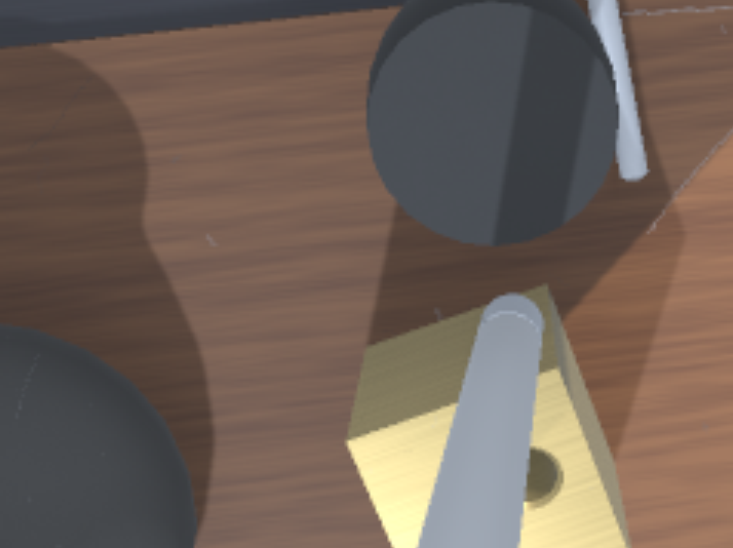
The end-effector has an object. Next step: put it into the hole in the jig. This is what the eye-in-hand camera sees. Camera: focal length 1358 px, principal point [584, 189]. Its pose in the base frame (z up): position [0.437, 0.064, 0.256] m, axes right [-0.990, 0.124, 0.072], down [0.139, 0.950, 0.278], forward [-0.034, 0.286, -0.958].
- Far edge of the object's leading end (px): [513, 346]
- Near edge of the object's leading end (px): [511, 298]

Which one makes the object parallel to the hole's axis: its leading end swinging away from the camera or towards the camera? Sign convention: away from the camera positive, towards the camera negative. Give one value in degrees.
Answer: -7

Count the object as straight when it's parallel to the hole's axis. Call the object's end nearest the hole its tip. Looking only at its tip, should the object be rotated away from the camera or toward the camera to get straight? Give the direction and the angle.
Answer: Toward the camera, 7°

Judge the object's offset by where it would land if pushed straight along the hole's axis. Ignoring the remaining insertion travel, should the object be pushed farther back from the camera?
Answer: Yes.
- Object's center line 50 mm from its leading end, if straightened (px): [521, 475]
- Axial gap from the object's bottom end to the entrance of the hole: 16 mm

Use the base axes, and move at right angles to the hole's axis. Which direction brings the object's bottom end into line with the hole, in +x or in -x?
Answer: +x
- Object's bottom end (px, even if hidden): [512, 322]
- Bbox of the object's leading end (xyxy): [488, 298, 537, 346]

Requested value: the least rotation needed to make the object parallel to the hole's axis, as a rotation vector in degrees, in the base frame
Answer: [-7, -3, 0]
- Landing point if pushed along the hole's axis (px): [510, 287]

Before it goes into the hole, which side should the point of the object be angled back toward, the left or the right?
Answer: It should be angled back toward the left.

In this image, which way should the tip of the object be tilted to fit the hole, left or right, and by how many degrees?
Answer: Left, 4 degrees
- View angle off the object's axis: 16 deg

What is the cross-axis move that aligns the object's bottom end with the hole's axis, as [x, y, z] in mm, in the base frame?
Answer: [1.9, 35.8, 0.0]
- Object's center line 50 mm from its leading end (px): [491, 432]

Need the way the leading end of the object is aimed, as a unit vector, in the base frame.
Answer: [-0.06, 0.12, -0.99]
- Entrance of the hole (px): [528, 478]
